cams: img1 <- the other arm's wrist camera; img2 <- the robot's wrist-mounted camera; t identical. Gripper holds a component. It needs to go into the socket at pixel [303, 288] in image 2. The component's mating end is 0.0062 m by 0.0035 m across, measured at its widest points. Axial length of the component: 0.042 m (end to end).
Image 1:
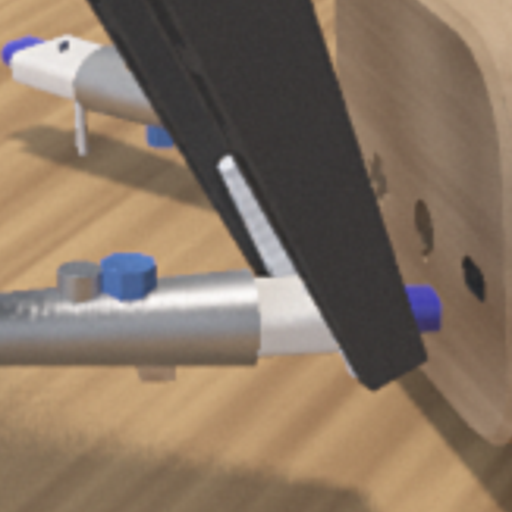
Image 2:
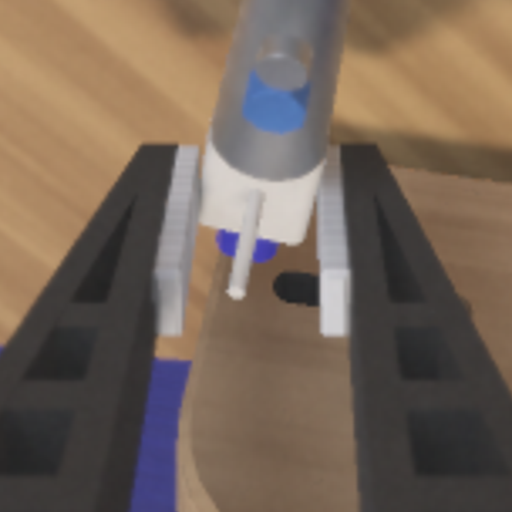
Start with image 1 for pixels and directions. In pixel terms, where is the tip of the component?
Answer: [434, 308]
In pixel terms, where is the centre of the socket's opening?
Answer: [474, 278]
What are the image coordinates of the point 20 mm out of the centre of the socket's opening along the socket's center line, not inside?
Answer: [277, 314]
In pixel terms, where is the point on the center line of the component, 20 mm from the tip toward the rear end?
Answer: [225, 318]
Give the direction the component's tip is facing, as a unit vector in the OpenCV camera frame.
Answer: [0.96, -0.02, 0.27]
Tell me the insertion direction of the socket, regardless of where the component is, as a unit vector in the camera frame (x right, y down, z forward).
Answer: [0.93, -0.14, 0.33]
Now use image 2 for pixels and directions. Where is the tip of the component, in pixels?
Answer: [246, 244]
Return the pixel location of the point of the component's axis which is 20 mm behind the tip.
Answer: [271, 121]
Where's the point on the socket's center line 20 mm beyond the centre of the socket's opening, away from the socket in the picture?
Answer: [315, 154]
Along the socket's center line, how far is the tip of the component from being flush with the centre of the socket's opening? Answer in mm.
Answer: 6.3 mm
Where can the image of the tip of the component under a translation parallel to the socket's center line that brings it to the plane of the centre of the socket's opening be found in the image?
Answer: [244, 283]
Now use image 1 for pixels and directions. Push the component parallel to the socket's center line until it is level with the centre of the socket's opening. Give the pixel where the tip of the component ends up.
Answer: [496, 297]
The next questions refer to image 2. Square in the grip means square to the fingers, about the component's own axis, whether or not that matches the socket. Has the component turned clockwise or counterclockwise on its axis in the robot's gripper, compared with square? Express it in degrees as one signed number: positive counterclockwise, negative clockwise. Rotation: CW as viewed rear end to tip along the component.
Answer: -9
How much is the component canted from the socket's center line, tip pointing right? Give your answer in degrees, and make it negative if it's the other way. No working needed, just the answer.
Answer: -5
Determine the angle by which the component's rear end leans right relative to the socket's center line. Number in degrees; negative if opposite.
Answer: +5
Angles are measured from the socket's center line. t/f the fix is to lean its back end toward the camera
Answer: false
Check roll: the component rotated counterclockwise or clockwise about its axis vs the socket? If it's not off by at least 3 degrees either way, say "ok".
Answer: ok
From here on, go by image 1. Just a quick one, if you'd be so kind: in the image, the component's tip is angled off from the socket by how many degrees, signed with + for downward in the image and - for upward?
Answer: +7°
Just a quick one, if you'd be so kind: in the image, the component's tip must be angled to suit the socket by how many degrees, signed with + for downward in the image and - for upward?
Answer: -7°
